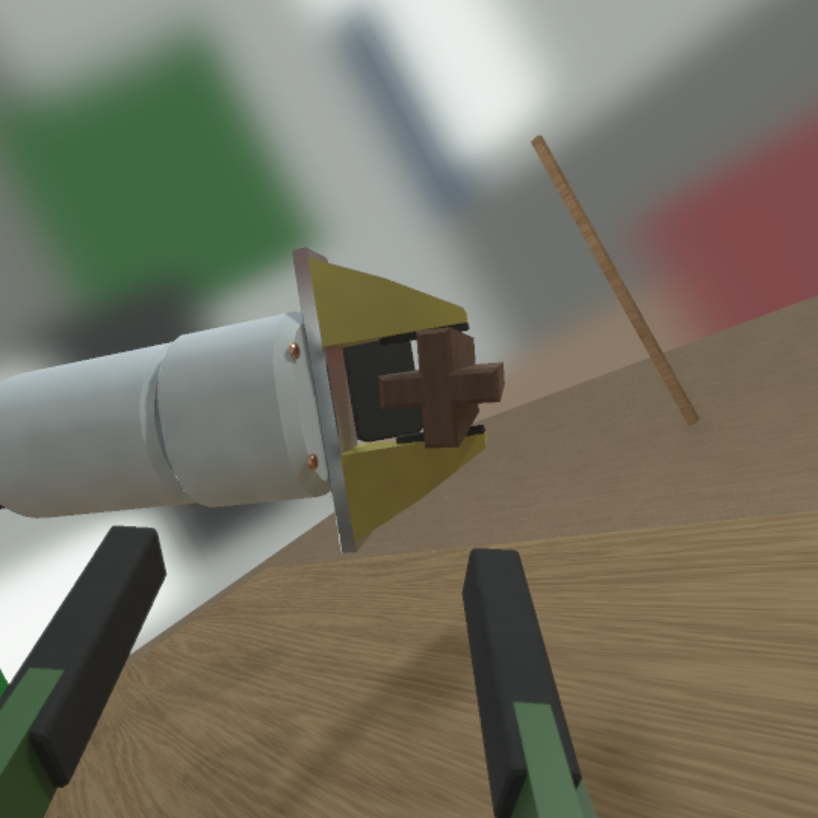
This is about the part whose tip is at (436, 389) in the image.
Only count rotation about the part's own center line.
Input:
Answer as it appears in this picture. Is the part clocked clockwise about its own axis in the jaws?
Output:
Yes
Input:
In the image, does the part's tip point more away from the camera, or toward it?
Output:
Toward
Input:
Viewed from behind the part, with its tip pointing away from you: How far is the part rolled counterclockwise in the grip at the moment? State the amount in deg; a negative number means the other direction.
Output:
+5
